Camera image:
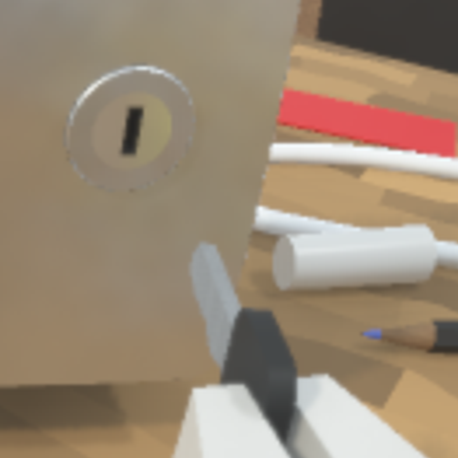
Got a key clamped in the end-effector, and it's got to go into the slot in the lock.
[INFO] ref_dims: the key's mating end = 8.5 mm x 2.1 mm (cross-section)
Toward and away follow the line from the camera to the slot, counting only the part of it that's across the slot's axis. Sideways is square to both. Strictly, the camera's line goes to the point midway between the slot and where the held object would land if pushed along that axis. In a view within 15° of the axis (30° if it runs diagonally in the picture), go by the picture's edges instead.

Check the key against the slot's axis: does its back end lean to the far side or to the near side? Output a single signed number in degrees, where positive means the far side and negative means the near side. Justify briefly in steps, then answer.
If it were straight, the key would be seen about 38° from end-on
It's seen about 28° from end-on
Its back end leans 38 - 28 = 10° to the near side, so its tip points to the far side
Final answer: -10
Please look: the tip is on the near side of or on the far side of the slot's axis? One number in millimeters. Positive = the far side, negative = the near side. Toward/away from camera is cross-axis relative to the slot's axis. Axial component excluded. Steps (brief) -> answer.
Tip at (198, 262), slot at (132, 131)
Gap along the axis ≈ 37.4 mm
Pushed straight in, it lands at (129, 152)
Its miss has a component of 16.0 px to the far side
Scale that way ≈ 4.9 px/mm
Offset = 16.0 / 4.9 = 3.3 mm
Final answer: +3.3
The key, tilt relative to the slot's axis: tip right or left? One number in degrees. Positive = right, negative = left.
+5
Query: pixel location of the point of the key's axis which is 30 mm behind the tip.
(237, 369)
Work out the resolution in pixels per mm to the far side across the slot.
4.9
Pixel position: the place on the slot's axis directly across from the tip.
(202, 238)
